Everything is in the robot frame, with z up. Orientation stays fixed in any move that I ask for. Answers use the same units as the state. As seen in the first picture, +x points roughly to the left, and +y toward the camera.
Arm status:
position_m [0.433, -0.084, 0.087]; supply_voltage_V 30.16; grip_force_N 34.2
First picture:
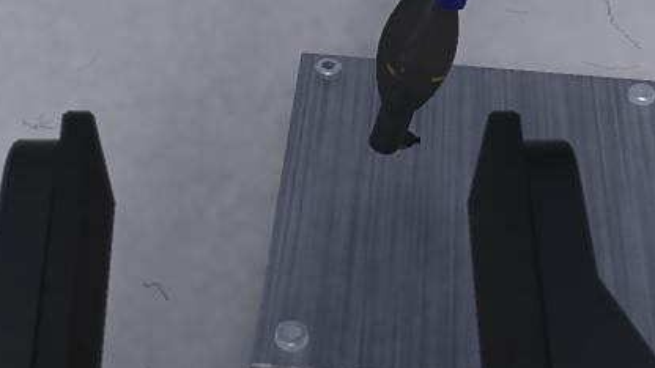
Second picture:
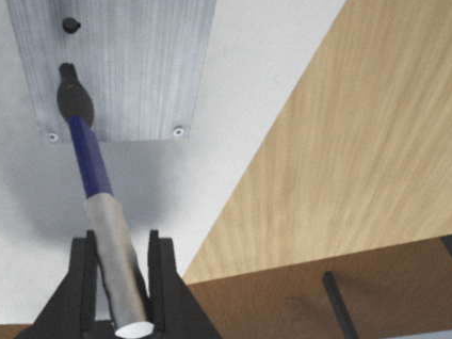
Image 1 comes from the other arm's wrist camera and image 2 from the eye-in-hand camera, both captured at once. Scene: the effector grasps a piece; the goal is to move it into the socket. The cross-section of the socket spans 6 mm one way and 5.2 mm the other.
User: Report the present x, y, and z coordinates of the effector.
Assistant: [0.433, -0.084, 0.087]

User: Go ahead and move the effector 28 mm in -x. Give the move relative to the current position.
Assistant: [-0.028, 0.000, 0.000]

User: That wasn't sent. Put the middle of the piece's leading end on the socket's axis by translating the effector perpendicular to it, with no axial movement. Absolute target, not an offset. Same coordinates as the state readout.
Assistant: [0.430, -0.095, 0.087]
